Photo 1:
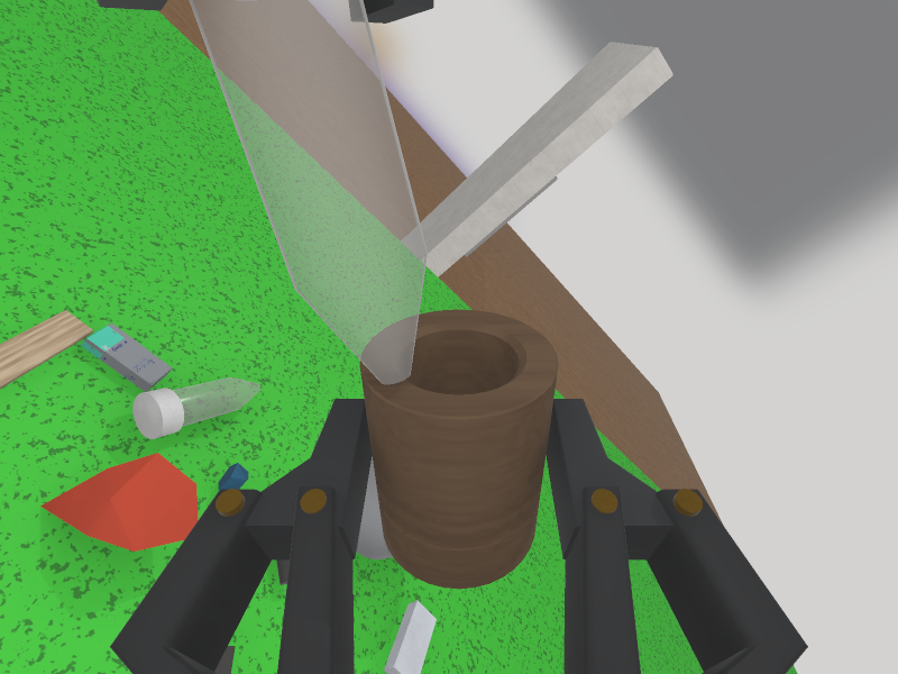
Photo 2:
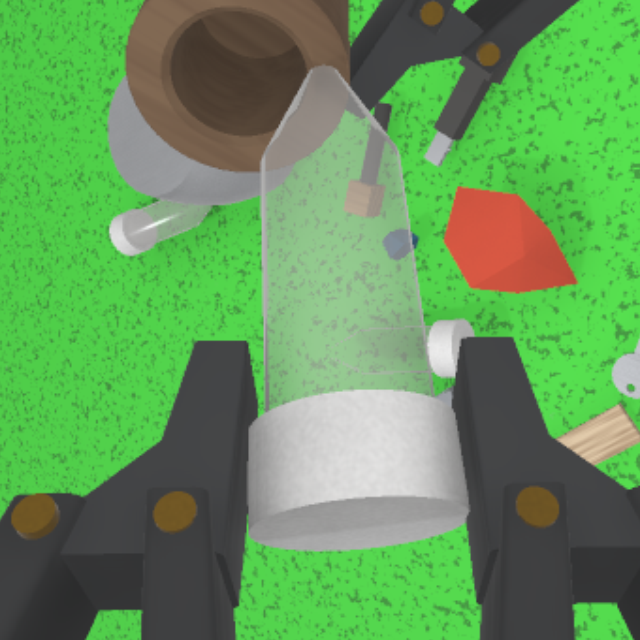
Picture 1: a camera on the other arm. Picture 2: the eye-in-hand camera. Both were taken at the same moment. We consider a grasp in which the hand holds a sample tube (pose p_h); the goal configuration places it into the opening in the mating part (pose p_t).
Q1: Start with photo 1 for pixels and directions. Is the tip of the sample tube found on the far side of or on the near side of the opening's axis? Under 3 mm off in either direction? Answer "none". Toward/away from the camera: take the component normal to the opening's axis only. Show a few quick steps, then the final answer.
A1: Photo 1: tip at [395, 377], opening at [459, 353]
Photo 2: tip at [323, 77], opening at [238, 81]
Let g be the gap along the axis, d the offset away from photo 1's camera, and s the offset to the right in photo 1
s ≈ -13.0 mm
In photo 1 it looks -4.7 mm out along the axis: 0.84 g + 0.54 d + 0.04 s = -4.7
In photo 2 it looks -4.6 mm out along the axis: 0.48 g + 0.85 d - 0.22 s = -4.6
Solving: g = 1.0 mm, d = -9.4 mm
=> Near side
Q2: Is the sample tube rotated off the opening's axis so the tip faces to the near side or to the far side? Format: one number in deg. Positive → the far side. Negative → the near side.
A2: -13
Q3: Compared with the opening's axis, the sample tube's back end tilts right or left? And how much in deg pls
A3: 12 degrees left
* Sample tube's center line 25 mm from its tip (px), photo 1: [356, 249]
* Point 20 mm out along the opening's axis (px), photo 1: [459, 264]
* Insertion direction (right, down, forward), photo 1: [0.00, 0.85, 0.52]
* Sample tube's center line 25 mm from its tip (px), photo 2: [332, 184]
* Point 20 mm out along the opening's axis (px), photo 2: [225, 138]
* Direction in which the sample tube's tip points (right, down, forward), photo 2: [-0.08, -0.85, 0.53]
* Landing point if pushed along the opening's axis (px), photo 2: [323, 74]
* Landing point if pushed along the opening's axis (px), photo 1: [396, 381]
